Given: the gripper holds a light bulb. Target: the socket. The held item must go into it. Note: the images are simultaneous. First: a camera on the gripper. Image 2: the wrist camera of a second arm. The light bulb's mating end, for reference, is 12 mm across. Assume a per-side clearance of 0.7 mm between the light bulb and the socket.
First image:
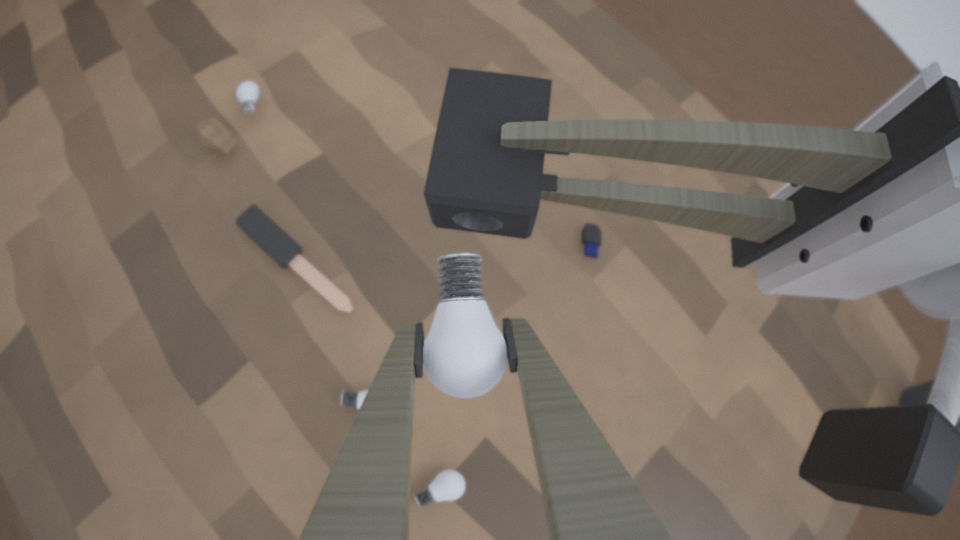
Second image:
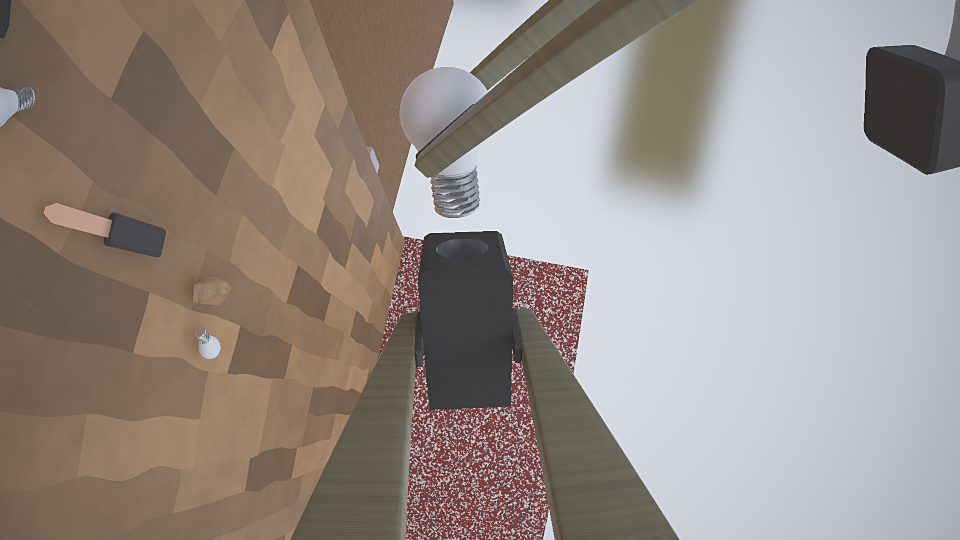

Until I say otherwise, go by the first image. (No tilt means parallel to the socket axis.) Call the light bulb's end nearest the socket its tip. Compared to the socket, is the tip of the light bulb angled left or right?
Left.

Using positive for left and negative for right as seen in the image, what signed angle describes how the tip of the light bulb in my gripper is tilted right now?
11.6°

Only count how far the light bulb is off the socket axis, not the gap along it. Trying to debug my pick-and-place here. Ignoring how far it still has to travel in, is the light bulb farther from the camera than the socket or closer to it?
Farther

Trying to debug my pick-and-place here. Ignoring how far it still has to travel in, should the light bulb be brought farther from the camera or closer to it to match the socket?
Closer

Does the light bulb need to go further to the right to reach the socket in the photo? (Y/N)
Y

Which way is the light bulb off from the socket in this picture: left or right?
left

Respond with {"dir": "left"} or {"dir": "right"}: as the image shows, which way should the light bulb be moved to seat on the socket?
{"dir": "right"}

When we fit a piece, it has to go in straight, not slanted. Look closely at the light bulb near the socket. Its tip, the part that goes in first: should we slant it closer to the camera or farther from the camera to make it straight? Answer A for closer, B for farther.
B
